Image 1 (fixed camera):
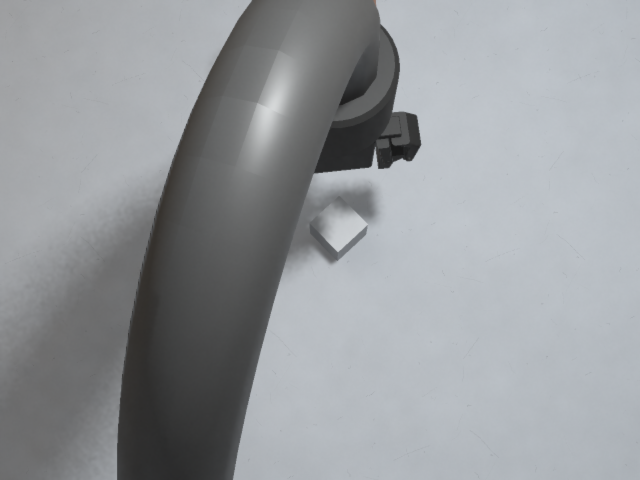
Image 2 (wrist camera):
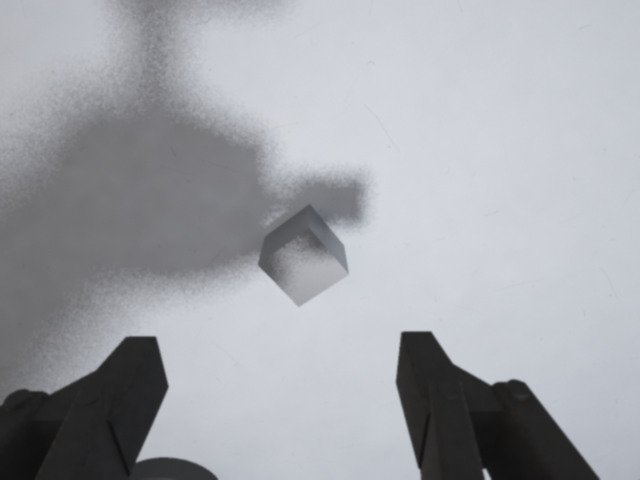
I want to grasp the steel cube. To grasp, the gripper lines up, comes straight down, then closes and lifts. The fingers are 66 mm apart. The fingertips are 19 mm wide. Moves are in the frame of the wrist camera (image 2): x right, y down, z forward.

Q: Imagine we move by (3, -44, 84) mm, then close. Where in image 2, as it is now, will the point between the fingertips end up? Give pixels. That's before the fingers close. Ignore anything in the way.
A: (303, 219)

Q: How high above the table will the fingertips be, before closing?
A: 29 mm

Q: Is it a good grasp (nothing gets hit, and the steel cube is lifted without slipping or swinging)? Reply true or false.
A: false

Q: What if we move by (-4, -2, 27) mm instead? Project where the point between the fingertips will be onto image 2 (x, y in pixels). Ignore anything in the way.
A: (277, 332)

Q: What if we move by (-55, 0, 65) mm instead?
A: (174, 314)

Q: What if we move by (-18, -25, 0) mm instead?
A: (219, 272)

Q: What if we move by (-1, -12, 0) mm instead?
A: (276, 317)

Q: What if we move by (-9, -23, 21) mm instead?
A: (259, 273)

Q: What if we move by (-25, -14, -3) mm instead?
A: (190, 312)

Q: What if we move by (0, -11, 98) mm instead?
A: (299, 283)

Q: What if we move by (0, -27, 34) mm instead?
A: (290, 258)
